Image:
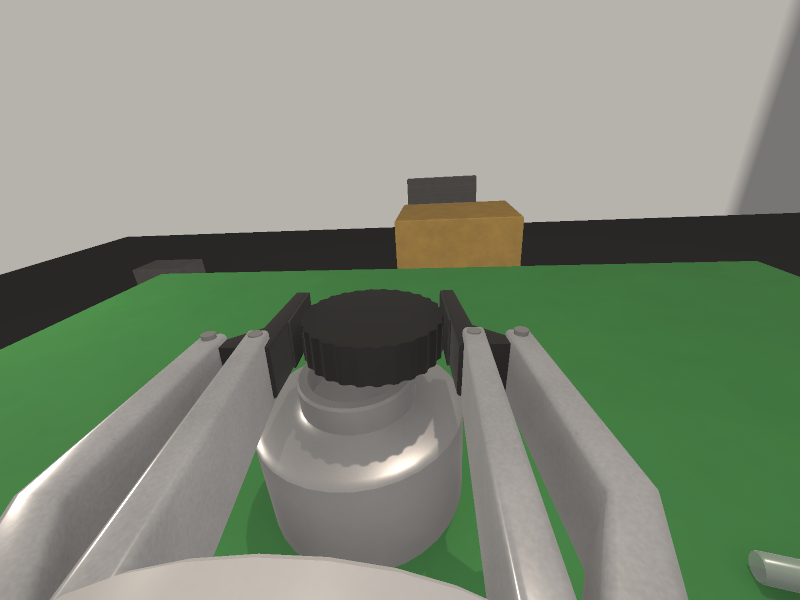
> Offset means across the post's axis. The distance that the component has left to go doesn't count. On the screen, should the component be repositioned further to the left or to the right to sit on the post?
It should be repositioned further to the left.

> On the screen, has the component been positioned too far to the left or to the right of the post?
It has been positioned too far to the right.

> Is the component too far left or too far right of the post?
right

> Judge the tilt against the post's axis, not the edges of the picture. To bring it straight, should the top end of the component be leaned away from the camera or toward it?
Lean it 2 degrees toward the camera.

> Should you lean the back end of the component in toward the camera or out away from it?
toward

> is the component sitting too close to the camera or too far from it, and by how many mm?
too far from the camera, 1.5 mm

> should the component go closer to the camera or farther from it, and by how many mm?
closer to the camera, 1.5 mm

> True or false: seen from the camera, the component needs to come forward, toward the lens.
True

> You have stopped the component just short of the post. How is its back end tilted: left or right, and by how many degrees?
Right, 3°

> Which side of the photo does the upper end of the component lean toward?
The right.
